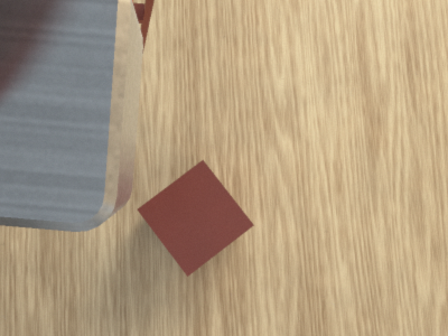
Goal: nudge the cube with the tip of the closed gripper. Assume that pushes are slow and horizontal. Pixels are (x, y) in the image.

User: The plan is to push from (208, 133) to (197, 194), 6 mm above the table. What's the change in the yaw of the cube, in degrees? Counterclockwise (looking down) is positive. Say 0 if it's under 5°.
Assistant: 0
